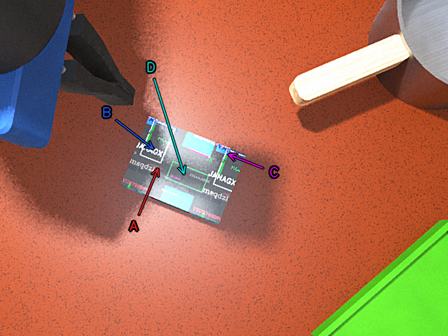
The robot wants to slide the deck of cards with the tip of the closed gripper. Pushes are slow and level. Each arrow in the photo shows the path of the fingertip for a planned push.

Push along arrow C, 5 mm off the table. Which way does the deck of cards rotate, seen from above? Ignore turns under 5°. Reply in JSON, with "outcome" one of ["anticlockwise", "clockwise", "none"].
{"outcome": "anticlockwise"}
